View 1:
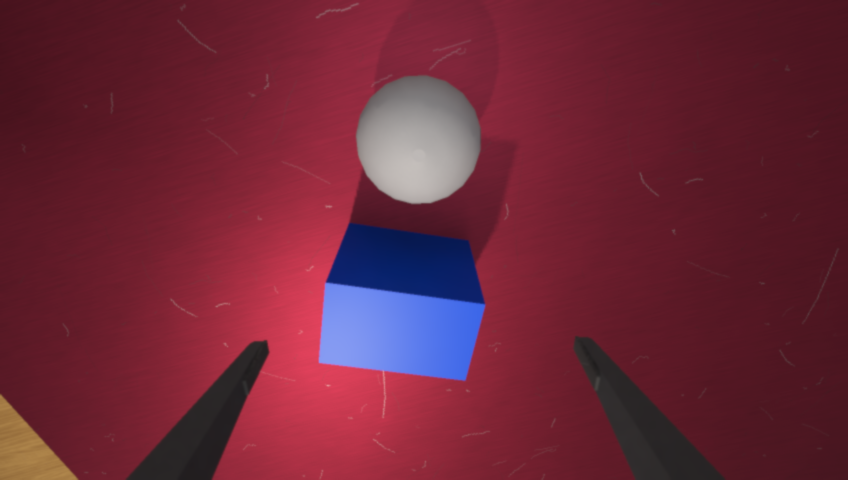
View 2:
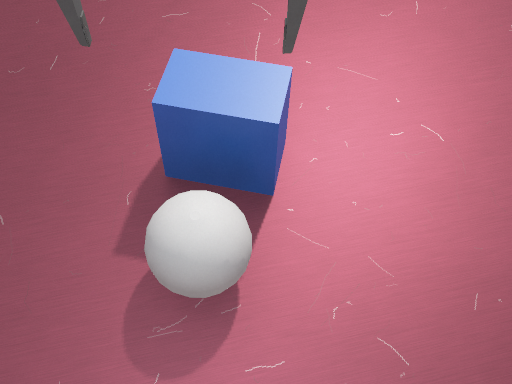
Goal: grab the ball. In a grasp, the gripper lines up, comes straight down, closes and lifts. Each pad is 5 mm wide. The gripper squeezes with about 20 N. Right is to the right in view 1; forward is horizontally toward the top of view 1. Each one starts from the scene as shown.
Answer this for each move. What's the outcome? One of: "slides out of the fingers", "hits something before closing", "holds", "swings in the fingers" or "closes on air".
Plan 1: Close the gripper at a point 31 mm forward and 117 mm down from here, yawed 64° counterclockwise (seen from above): holds
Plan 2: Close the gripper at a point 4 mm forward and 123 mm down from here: slides out of the fingers
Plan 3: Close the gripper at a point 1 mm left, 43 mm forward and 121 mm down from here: holds
